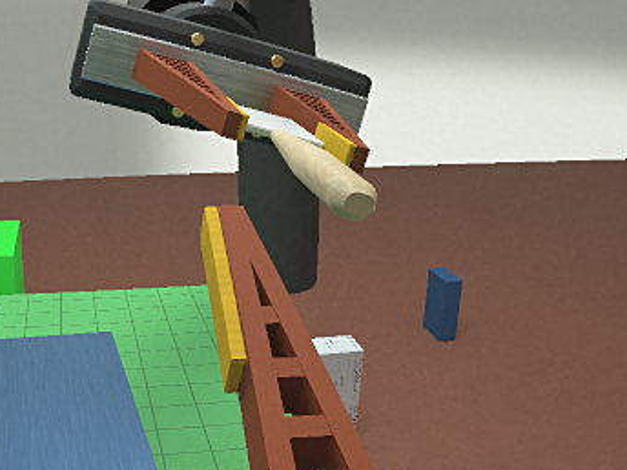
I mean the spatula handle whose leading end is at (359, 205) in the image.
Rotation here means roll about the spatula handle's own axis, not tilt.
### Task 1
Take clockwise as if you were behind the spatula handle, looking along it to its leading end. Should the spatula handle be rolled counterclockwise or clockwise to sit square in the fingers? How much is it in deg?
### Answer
0°
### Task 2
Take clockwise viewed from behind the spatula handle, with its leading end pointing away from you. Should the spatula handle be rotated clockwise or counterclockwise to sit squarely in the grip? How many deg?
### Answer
0°
